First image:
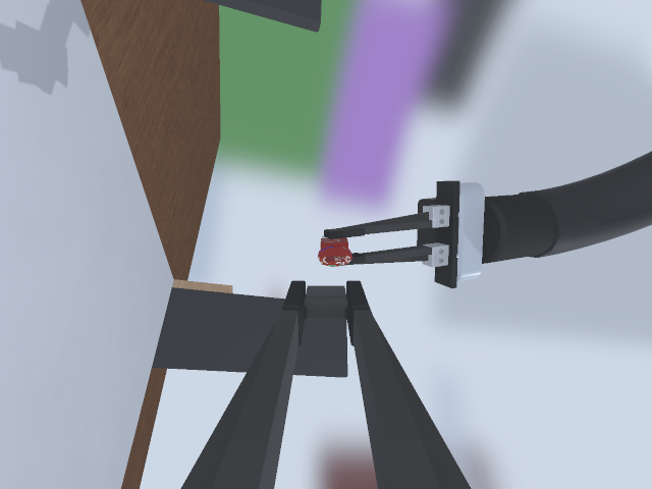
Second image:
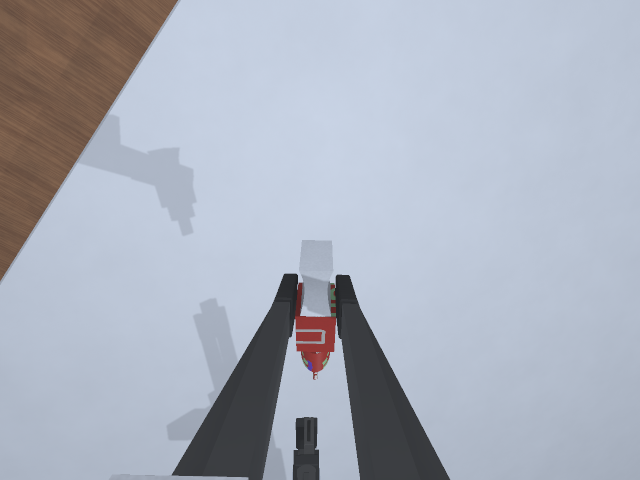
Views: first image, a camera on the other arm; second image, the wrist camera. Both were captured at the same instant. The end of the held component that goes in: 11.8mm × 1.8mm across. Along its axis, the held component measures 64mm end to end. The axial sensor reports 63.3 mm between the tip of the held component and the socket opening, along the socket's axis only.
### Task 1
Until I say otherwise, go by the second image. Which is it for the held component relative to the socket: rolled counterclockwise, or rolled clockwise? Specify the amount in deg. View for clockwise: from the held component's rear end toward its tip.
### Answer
2° clockwise
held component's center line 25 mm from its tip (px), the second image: (315, 331)
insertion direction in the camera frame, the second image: [-0.03, 0.84, 0.54]
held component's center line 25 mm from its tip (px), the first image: (334, 253)
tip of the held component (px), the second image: (315, 369)
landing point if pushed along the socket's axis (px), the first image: (339, 297)

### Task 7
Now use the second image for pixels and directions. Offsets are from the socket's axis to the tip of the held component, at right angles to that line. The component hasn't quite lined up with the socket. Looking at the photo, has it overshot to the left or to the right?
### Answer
It has overshot to the right.
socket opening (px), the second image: (309, 430)

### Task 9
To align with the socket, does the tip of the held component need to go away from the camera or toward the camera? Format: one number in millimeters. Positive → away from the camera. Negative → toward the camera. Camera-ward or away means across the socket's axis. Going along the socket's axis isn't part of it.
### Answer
5.7
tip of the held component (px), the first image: (335, 262)
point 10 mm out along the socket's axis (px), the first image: (326, 284)
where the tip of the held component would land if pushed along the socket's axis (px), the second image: (313, 440)
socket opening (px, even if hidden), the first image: (326, 291)

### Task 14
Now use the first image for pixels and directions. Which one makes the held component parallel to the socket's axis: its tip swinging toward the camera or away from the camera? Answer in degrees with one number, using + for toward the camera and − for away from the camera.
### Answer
1

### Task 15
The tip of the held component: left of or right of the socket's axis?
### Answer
right
